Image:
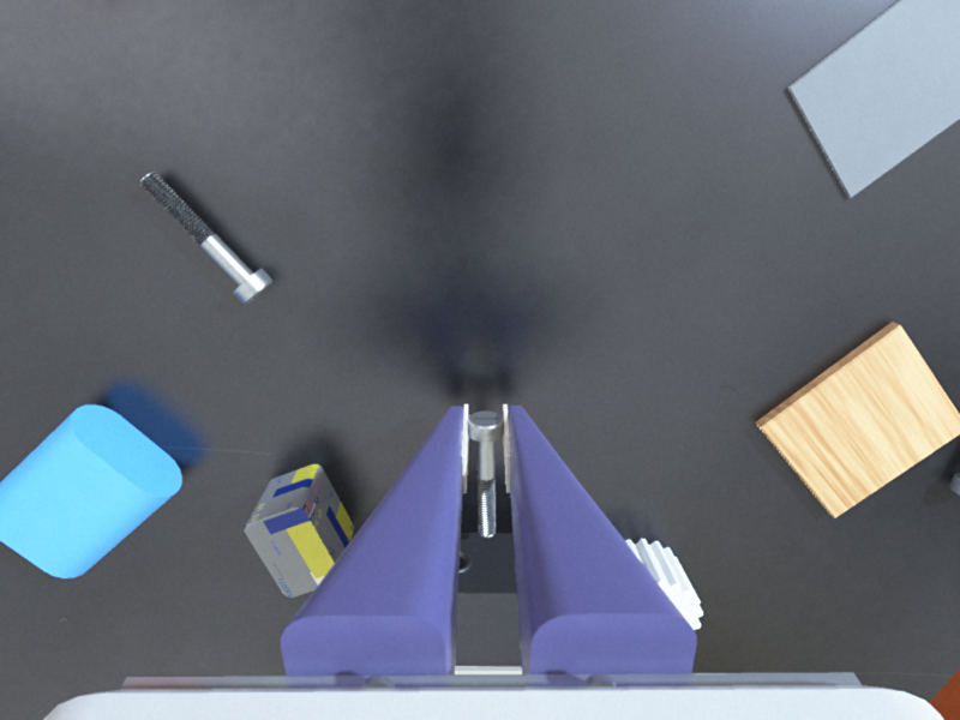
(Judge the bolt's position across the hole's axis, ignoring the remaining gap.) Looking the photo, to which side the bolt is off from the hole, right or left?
Right
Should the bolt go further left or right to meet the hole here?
left
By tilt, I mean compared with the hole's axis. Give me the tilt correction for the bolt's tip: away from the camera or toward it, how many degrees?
Toward the camera, 3°
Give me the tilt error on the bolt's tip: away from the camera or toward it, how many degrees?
Away from the camera, 3°
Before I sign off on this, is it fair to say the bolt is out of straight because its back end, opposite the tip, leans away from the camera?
No
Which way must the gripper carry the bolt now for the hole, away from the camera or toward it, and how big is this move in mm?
Toward the camera, 7 mm.
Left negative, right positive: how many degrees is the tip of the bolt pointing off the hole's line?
3°
